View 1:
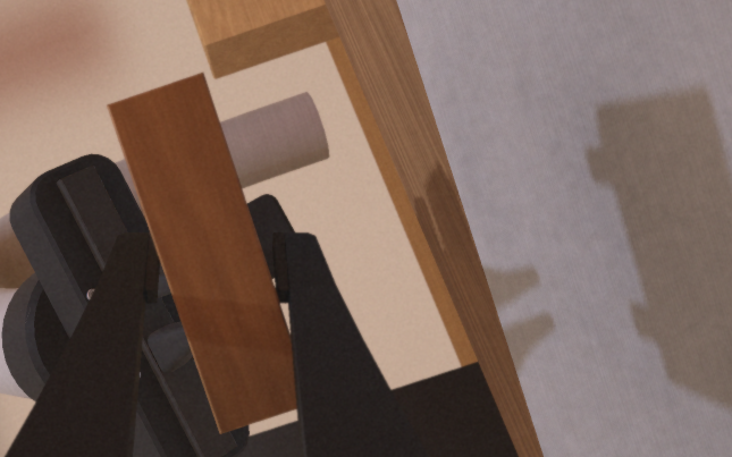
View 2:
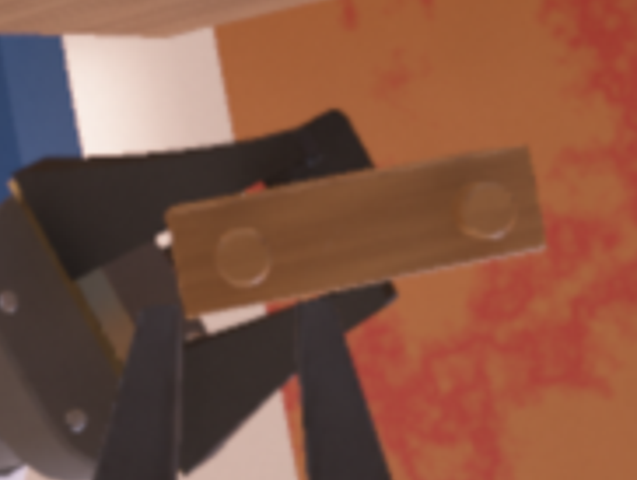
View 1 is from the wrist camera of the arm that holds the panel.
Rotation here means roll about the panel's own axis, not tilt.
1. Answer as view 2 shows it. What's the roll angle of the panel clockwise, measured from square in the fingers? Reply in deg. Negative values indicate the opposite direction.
19
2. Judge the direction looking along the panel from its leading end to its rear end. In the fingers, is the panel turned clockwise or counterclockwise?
Clockwise
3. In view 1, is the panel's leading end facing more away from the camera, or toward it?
Away
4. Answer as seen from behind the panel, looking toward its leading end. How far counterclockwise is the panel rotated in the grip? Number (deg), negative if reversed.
19
